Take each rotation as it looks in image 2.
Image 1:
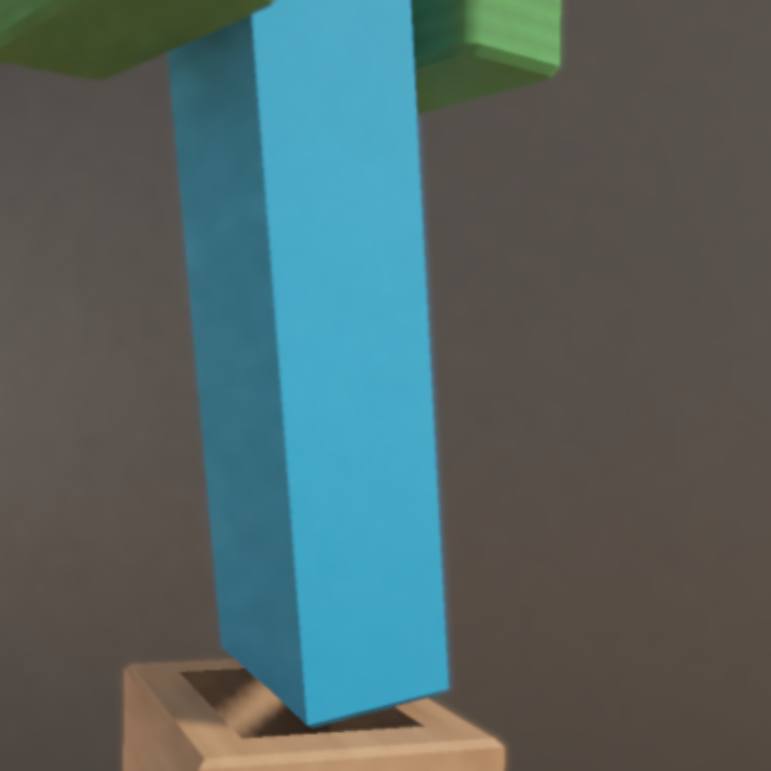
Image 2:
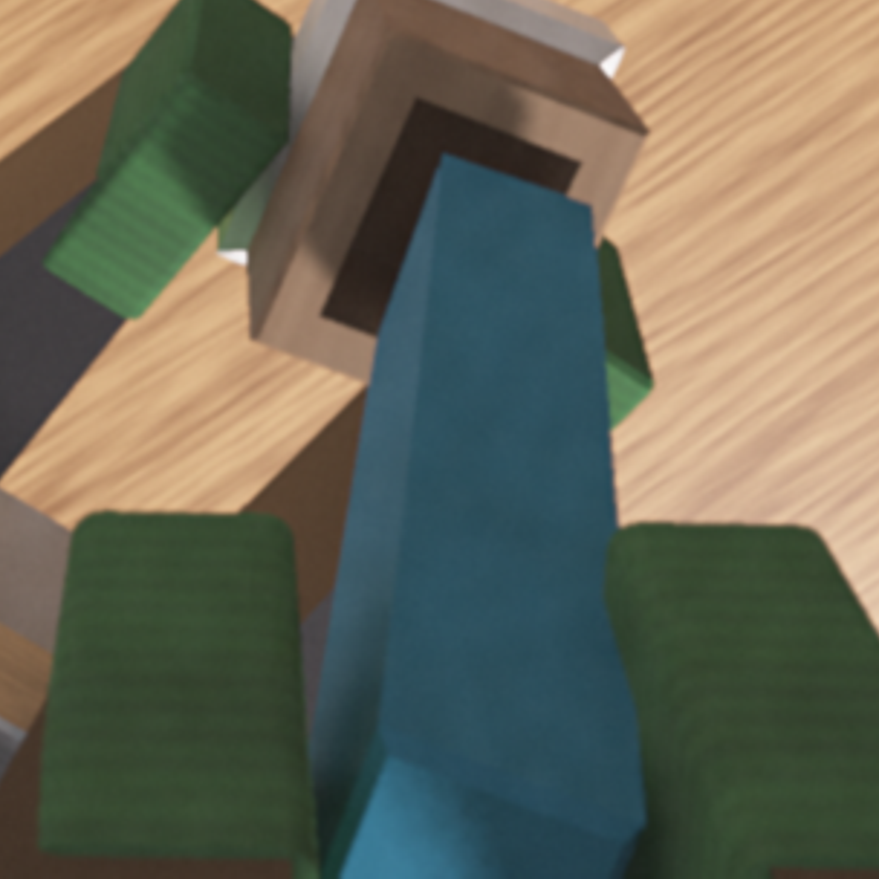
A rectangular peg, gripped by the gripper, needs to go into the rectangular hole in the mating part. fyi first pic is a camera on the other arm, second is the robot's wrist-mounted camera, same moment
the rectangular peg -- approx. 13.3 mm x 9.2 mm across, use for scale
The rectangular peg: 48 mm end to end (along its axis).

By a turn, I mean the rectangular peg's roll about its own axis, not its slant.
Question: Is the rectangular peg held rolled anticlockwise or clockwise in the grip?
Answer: clockwise
